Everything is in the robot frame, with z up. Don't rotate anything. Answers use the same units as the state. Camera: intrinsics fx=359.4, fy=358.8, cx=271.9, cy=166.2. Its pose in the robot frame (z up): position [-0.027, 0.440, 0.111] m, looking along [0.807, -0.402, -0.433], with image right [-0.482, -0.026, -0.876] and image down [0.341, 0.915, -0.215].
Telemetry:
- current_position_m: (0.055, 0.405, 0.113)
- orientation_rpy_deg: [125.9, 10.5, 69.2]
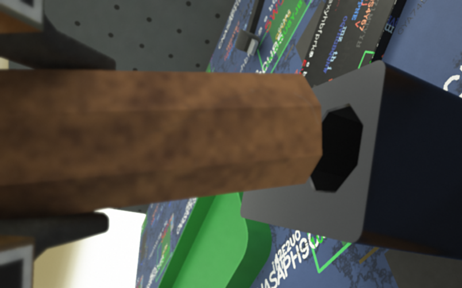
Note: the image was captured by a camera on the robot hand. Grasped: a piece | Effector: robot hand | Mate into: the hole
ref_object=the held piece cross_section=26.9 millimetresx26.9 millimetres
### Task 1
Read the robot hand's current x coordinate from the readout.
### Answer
0.055 m
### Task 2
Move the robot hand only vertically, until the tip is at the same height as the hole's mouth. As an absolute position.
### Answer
(0.055, 0.405, 0.091)
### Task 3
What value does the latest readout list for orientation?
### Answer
[125.9, 10.5, 69.2]
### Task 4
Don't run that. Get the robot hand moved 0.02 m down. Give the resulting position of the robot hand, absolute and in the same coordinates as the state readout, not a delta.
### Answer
(0.055, 0.405, 0.093)
